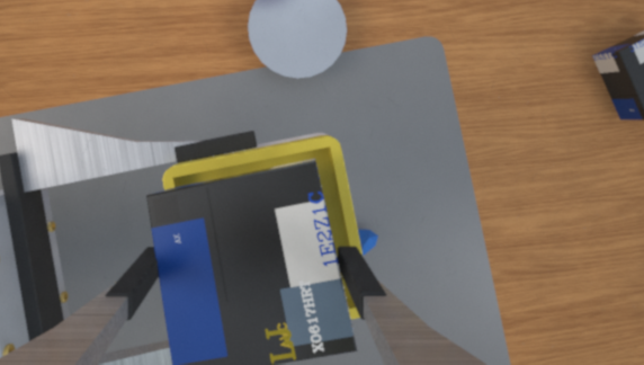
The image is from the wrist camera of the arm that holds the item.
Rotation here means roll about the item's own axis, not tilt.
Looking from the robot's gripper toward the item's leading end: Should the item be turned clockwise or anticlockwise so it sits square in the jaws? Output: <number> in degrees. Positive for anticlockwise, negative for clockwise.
-12

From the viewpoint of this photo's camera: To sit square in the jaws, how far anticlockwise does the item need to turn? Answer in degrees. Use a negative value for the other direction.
-12

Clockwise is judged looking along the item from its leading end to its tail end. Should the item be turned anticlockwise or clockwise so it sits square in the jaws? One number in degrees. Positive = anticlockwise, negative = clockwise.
12
